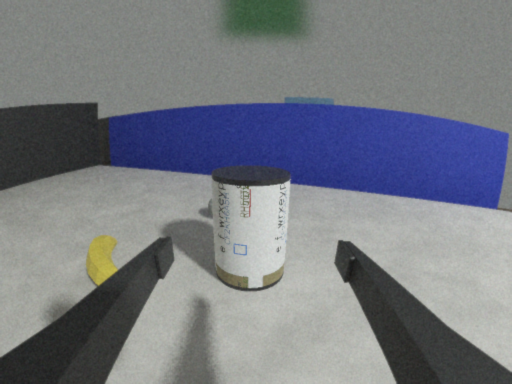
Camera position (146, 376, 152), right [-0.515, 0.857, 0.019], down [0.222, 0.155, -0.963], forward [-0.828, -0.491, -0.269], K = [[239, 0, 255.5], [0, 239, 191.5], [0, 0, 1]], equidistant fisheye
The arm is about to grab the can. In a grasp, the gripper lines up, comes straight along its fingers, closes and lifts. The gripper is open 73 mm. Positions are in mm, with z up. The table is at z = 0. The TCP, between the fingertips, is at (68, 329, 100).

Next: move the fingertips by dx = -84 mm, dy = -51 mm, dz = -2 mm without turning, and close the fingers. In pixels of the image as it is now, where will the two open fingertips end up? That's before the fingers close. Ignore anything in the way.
(211, 193) and (298, 194)

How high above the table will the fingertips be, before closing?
97 mm

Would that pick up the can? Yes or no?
No

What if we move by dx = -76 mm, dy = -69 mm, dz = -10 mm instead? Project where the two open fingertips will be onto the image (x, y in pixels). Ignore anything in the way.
(189, 200) and (274, 201)

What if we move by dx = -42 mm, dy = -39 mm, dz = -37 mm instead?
(188, 254) and (289, 257)

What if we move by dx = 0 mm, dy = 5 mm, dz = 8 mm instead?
(178, 236) and (348, 238)

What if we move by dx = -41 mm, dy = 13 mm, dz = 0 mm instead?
(247, 225) and (371, 225)

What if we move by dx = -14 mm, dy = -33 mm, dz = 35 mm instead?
(149, 160) and (286, 161)

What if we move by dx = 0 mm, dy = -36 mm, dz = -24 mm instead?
(139, 264) and (264, 273)

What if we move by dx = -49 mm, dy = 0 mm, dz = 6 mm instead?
(236, 207) and (354, 208)

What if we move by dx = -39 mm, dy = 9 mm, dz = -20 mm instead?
(239, 256) and (358, 254)
